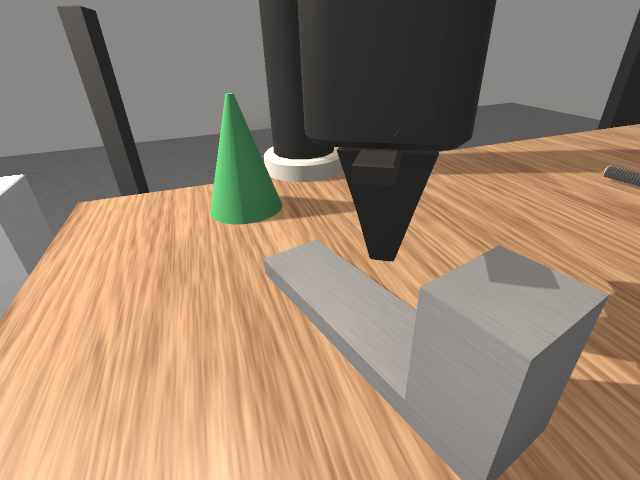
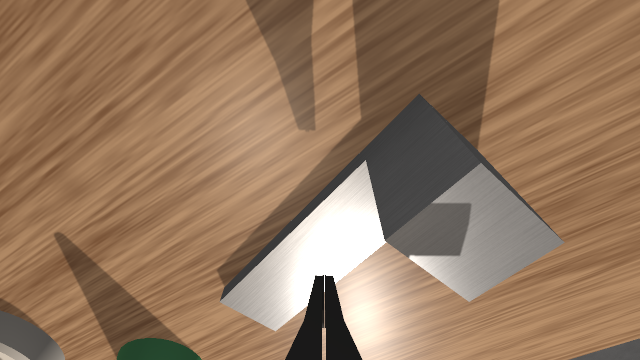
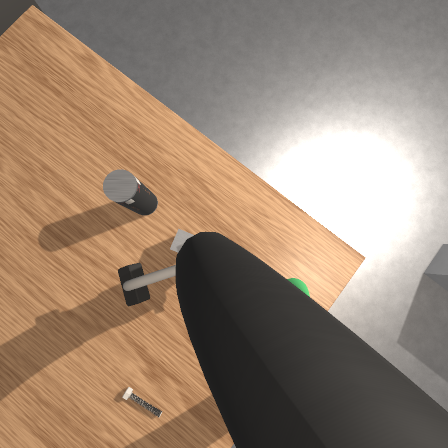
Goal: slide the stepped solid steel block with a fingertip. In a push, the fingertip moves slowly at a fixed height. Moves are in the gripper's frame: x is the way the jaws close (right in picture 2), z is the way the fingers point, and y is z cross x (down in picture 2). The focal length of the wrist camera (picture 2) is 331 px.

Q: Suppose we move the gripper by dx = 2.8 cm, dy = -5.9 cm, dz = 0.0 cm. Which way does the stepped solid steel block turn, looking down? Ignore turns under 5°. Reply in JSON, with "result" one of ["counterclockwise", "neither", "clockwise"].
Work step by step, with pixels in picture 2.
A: The push goes from (324, 283) to (409, 156).
In picture 2, it goes mostly up.
The center of mass is at (381, 216). Projected to the push's height, it's at (389, 247).
The push's line passes left of the center of mass.
Pushing up, left of the center of mass, turns it clockwise.
Answer: {"result": "clockwise"}

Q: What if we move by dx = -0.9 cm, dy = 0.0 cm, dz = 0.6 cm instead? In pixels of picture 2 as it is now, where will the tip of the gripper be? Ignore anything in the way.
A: (303, 272)

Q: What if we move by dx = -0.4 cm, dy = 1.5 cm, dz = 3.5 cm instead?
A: (317, 251)

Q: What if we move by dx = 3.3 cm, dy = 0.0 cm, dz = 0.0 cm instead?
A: (403, 283)
